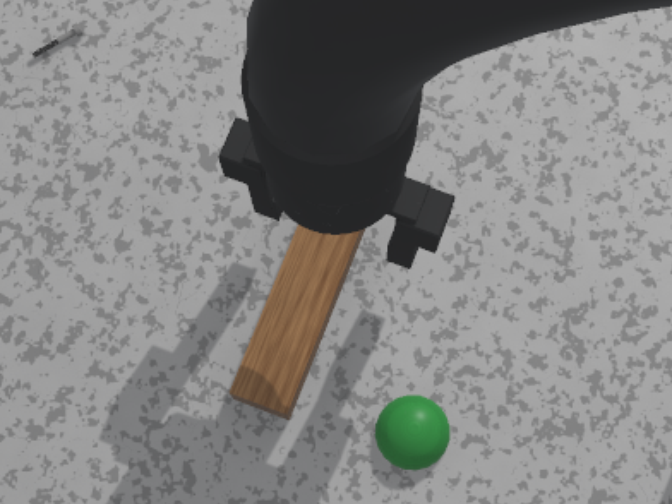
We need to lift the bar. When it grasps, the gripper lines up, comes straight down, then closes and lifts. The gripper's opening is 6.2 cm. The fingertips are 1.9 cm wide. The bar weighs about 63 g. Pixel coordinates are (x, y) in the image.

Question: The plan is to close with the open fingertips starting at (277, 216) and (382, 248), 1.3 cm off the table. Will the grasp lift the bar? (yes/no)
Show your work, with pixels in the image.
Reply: Way in: clear.
The fingers overlap it by 1.1 cm from their tips.
Width at the pads: 3.3 cm
Once gripped, the pads press on it head-on.
Weight: about 63 g
Center of mass: (304, 296), 4.0 cm horizontally from the middle of where it's gripped
The pads can hold that.
Answer: yes
